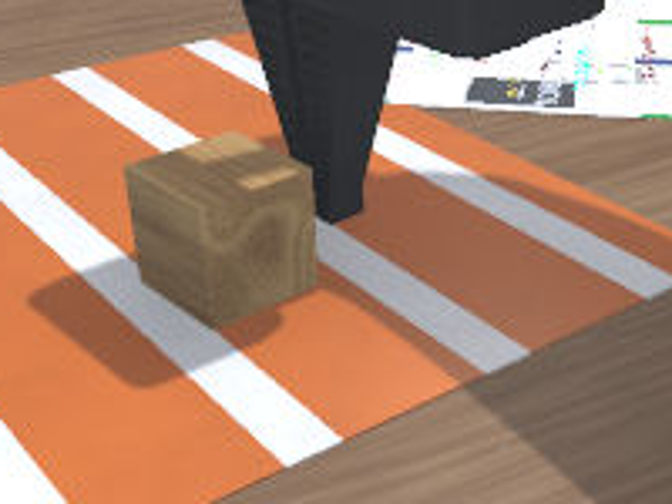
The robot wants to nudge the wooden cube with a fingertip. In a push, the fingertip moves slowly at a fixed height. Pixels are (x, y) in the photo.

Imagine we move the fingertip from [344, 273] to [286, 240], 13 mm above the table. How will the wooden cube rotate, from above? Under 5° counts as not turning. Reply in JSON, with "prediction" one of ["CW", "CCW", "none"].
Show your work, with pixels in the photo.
In the photo, it goes mostly left.
The center of mass is at [223, 226]. Projected to the push's height, it's at [225, 241].
The push's line passes above the center of mass.
Pushing left, above the center of mass, turns it counterclockwise.
Answer: {"prediction": "CCW"}
